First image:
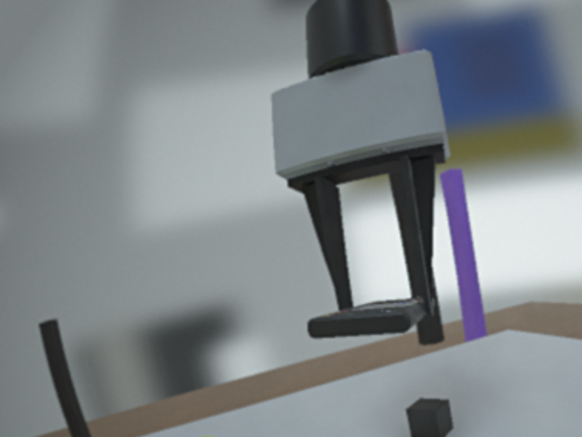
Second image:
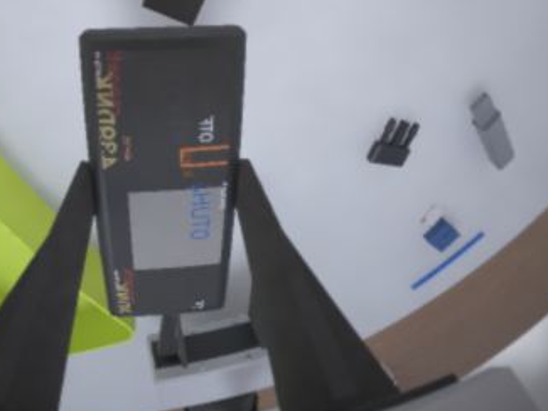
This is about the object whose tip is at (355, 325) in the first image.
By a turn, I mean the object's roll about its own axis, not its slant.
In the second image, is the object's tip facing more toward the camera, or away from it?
Away
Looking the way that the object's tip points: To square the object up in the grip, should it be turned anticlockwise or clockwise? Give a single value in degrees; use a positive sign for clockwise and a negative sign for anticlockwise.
4.6
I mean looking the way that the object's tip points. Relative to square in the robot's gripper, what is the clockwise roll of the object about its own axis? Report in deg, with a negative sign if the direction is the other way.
-4.6
